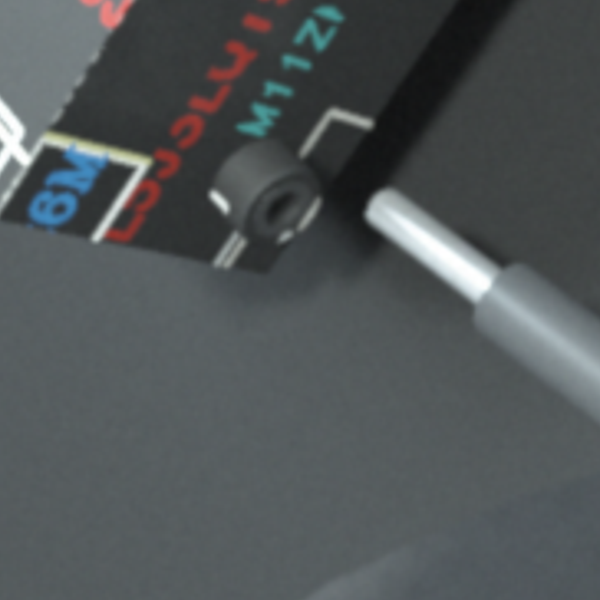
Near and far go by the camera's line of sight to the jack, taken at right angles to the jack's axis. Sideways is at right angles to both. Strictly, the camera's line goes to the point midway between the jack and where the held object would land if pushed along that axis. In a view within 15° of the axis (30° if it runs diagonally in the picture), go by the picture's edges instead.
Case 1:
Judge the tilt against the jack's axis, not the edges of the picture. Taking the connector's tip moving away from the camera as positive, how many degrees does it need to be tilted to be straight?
-2.7°
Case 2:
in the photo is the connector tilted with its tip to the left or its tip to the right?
left
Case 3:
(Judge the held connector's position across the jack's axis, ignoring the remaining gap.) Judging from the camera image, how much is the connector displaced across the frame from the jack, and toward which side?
7 mm toward the right
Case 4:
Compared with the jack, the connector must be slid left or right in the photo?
Left
